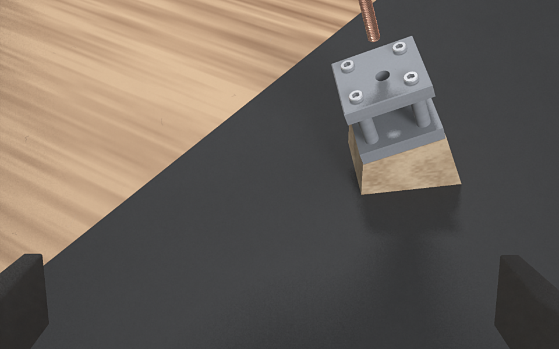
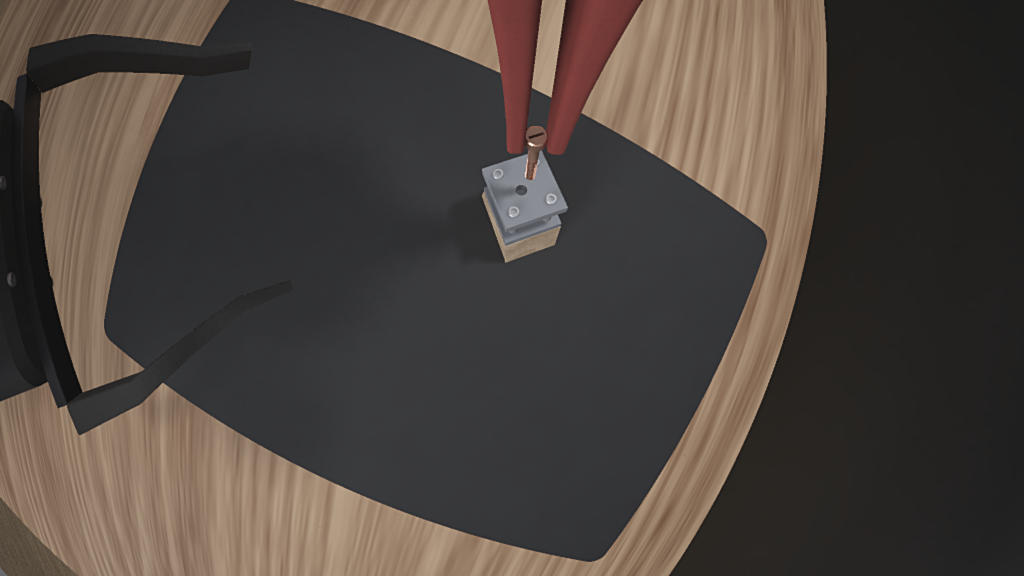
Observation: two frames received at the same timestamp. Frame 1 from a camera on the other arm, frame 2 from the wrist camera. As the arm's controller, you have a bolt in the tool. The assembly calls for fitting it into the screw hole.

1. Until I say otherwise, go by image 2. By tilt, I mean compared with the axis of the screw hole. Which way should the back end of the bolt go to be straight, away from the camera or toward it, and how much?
Away from the camera, 3 degrees.
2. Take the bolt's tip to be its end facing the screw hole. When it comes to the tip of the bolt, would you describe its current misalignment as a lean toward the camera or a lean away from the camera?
Away
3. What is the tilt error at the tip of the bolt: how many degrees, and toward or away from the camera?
3° away from the camera
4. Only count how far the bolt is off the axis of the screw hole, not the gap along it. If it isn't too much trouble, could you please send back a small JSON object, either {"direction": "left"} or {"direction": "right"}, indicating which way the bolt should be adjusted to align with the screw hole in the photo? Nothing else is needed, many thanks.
{"direction": "left"}
